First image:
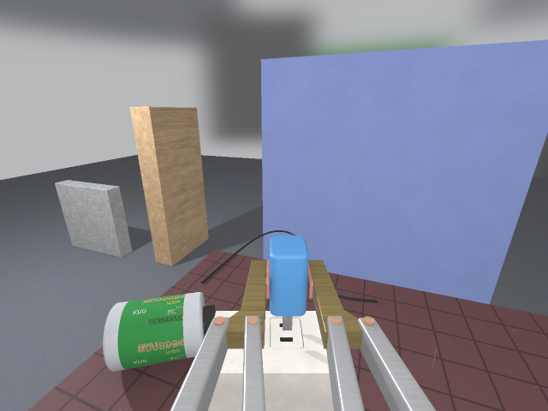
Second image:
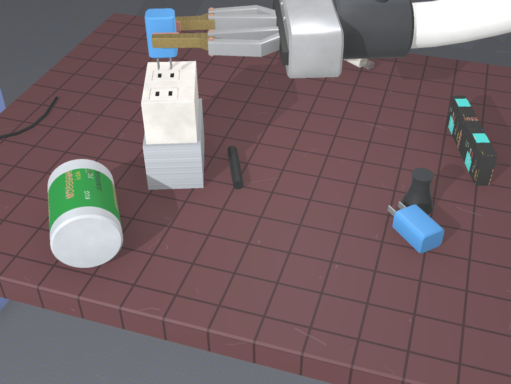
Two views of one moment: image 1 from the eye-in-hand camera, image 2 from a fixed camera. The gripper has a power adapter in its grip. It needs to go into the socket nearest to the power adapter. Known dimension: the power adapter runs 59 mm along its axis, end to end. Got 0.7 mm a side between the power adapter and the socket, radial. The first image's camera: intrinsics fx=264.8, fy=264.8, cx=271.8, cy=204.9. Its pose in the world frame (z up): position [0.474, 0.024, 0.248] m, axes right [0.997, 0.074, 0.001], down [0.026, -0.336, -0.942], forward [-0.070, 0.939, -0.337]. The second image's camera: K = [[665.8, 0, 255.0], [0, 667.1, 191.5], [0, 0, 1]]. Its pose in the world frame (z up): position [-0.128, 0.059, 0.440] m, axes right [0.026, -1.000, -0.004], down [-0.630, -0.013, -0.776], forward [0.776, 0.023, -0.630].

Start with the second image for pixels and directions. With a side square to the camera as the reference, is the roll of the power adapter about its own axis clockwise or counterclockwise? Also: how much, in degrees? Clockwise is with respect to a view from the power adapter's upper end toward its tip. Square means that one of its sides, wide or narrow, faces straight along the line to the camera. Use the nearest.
Hard to tell from this view: probably between 31° clockwise and 3° counterclockwise. I'd look again from closer, or from another side.
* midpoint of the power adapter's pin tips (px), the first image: [286, 322]
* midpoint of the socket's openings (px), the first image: [286, 331]
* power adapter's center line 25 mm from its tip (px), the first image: [287, 292]
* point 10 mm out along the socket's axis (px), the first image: [286, 320]
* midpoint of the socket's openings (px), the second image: [165, 75]
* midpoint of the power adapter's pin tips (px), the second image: [165, 68]
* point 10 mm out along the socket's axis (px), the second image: [165, 66]
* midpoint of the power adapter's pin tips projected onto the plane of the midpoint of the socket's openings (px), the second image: [165, 75]
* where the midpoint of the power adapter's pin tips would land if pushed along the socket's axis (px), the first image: [286, 331]
